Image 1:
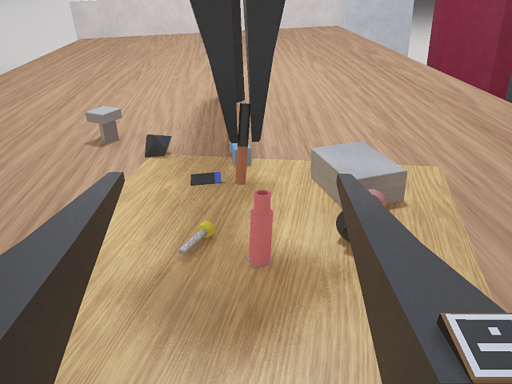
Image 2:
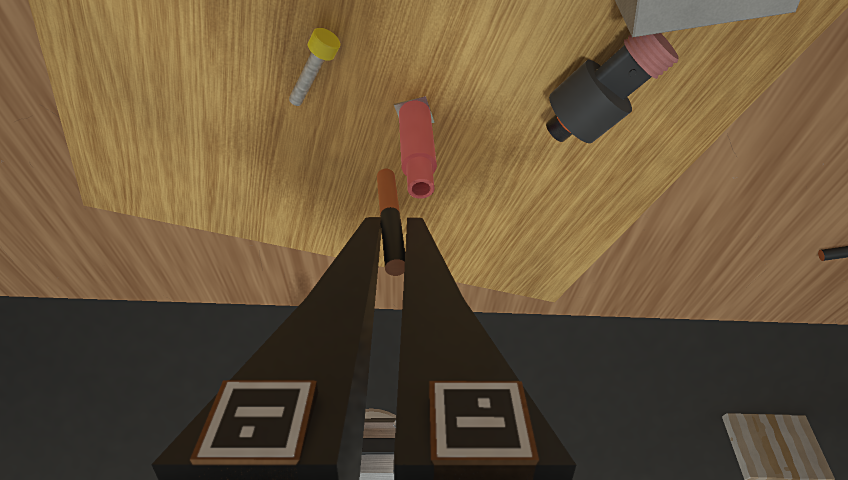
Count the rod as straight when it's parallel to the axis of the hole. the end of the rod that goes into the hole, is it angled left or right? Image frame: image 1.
left
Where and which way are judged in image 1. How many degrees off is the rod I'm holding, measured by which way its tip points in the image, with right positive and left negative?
-2.2°
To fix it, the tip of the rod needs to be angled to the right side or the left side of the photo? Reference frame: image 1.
It needs to be angled to the right side.
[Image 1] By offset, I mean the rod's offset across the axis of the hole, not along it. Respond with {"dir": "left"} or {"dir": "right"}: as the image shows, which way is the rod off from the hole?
{"dir": "left"}
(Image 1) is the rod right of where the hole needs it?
no
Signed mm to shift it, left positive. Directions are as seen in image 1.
-14.8 mm
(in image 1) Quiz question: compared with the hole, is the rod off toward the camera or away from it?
Away from it
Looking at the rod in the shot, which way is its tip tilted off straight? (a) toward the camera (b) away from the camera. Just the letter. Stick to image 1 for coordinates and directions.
a
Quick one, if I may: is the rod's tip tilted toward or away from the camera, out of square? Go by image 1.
Toward
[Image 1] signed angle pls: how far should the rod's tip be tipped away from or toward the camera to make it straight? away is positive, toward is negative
+9.5°
